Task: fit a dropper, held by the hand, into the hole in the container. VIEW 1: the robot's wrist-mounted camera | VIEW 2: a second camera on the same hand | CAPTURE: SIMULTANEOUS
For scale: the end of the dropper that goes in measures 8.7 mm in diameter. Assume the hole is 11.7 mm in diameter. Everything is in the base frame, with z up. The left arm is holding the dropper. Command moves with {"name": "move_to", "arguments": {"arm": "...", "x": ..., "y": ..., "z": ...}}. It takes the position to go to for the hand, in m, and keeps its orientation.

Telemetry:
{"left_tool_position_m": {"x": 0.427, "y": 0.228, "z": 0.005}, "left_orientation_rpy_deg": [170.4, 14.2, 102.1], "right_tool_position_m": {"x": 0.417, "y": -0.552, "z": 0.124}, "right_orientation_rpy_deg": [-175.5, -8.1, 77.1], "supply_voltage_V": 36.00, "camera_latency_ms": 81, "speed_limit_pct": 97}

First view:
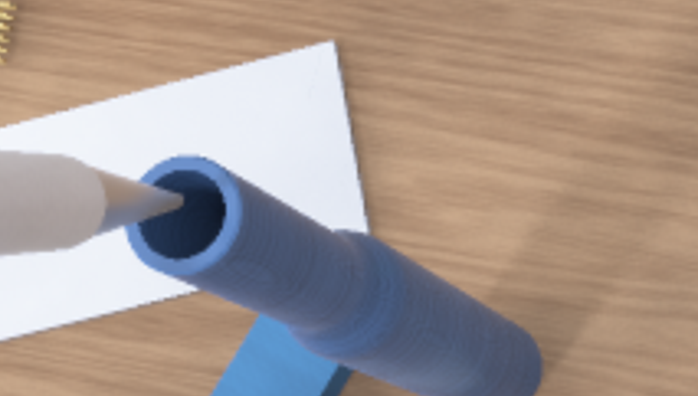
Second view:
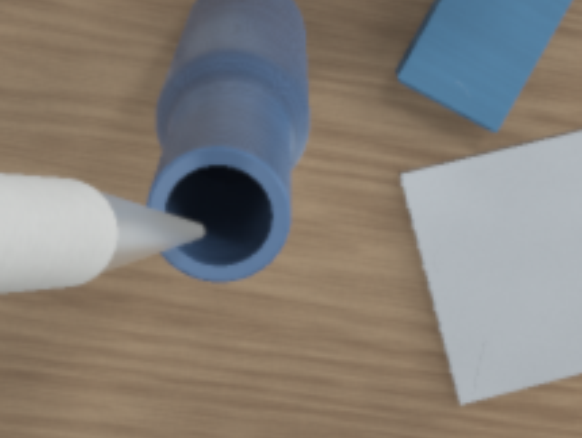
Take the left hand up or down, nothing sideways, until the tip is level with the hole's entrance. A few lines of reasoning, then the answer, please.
Now at {"x": 0.427, "y": 0.228, "z": 0.005}
Move by {"x": 0.000, "y": 0.000, "z": -0.006}
x: 0.427 + 0.000 = 0.427
y: 0.228 + 0.000 = 0.228
z: 0.005 - 0.006 = -0.001
Answer: {"name": "move_to", "arguments": {"arm": "left", "x": 0.427, "y": 0.228, "z": -0.001}}
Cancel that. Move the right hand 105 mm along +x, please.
{"name": "move_to", "arguments": {"arm": "right", "x": 0.522, "y": -0.552, "z": 0.124}}
